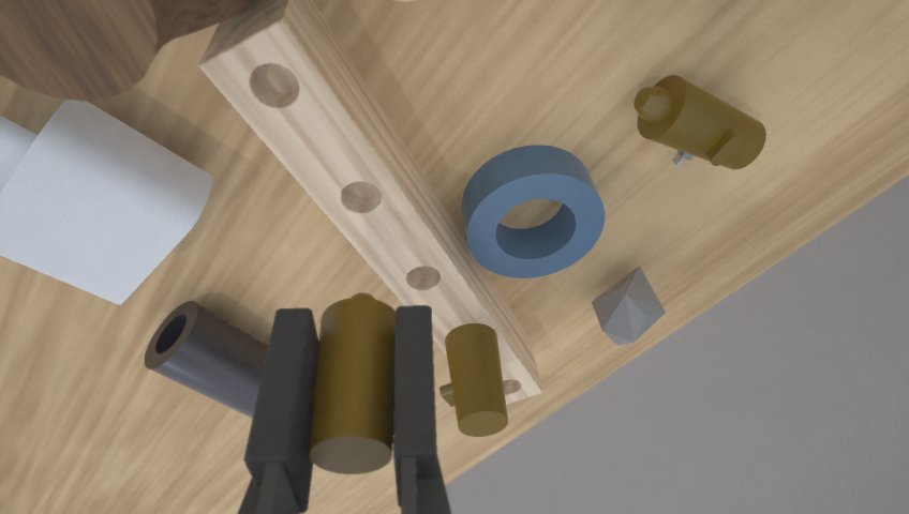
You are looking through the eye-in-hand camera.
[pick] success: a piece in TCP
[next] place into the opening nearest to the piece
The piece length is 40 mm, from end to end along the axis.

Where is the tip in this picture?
(362,301)
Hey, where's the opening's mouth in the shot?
(361,198)
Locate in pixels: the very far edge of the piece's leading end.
(362,309)
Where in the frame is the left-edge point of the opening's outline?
(340,197)
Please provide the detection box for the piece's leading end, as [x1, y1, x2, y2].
[349, 292, 375, 309]
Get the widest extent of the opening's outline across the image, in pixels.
41 px
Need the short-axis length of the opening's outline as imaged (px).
31 px
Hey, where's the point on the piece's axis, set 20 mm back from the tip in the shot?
(357,369)
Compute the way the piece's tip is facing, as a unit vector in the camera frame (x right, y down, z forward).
[-0.06, -0.70, 0.71]
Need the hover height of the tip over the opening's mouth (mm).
28.6 mm
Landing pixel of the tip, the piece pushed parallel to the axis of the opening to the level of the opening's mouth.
(364,225)
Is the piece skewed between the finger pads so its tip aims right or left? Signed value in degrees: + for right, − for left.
0.0
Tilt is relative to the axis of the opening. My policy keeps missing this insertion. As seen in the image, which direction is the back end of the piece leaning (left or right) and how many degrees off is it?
Left, 2.1 degrees
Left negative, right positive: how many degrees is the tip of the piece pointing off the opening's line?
2.1°
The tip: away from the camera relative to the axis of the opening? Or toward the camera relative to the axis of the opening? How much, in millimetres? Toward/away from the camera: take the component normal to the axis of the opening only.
away, 9.7 mm
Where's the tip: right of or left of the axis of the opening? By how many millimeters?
right, 1.3 mm
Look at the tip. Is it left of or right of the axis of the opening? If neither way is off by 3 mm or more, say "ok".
ok
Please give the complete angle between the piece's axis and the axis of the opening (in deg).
2.1°
